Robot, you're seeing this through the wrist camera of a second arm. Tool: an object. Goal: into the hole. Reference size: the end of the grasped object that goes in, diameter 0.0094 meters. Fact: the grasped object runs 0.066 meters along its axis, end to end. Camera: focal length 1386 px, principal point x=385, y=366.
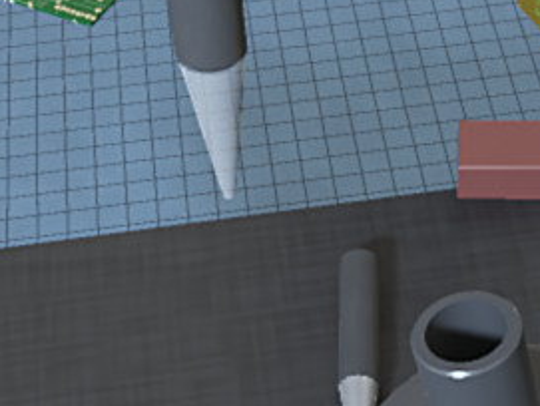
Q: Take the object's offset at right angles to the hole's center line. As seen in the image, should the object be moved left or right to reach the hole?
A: Right

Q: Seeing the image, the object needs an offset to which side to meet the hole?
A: The right

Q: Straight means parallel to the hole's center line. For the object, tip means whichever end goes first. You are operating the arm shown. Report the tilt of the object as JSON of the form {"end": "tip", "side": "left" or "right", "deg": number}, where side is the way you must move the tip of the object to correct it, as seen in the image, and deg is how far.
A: {"end": "tip", "side": "right", "deg": 12}

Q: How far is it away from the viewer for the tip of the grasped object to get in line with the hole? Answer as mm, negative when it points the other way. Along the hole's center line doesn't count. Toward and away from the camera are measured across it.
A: -36.6

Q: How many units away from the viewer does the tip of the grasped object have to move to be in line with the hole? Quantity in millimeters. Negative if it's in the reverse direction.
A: -36.6

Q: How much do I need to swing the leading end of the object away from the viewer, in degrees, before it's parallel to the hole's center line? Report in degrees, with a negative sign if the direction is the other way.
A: 2

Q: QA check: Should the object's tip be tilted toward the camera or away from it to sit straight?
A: The tip should be tilted 2° away from the camera.

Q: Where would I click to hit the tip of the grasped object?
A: x=229, y=195

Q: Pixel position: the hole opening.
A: x=465, y=330

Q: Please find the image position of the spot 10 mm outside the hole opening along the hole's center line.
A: x=452, y=282

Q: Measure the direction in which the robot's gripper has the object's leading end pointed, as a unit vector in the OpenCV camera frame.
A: [0.02, 0.70, 0.71]

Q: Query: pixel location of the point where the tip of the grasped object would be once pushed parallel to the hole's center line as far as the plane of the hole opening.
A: x=241, y=224

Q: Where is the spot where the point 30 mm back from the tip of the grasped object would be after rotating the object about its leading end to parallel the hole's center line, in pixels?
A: x=164, y=36

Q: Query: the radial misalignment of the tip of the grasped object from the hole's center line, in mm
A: 44.9 mm
